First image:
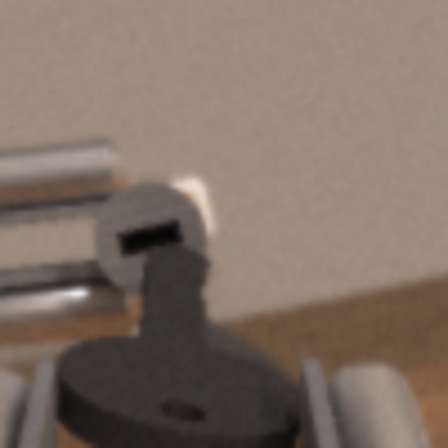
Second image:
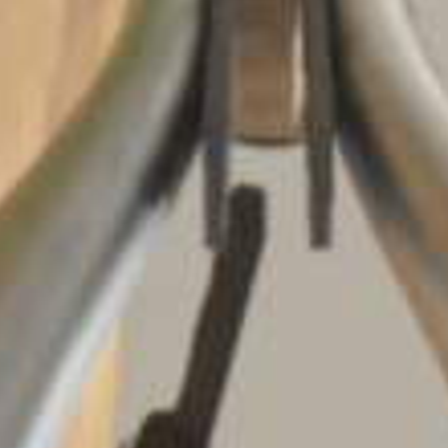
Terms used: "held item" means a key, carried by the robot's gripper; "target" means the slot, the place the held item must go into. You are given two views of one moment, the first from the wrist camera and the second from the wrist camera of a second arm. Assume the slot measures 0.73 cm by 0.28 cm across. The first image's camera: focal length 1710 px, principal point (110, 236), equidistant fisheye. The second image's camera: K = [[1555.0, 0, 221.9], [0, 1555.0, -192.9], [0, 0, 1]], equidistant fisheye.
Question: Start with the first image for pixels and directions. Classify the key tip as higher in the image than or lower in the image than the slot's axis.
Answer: Lower
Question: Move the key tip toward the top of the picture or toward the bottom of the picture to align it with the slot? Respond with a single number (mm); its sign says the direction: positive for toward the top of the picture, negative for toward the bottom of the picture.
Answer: +1
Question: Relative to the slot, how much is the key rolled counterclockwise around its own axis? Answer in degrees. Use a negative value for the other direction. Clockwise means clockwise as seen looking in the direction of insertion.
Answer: -24
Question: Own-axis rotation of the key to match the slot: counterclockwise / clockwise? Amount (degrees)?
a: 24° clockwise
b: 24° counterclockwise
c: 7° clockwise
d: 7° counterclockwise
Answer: b
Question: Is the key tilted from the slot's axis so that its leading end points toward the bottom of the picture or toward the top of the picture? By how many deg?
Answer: 12° up
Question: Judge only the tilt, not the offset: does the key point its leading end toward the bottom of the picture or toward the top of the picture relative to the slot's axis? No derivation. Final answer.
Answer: Up
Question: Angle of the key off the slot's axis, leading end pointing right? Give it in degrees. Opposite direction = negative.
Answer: -2
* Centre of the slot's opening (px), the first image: (150, 238)
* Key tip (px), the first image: (177, 257)
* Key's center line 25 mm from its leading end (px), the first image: (178, 334)
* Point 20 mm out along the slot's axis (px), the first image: (142, 252)
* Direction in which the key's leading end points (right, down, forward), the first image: [0.04, -0.28, 0.96]
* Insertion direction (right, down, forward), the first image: [0.06, -0.07, 1.00]
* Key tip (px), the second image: (252, 189)
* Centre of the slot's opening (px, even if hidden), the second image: (270, 118)
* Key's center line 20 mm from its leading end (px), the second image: (210, 349)
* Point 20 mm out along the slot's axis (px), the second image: (268, 294)
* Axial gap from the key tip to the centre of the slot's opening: 9 mm
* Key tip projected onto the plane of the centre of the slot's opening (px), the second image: (253, 105)
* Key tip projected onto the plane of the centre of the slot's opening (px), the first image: (179, 250)
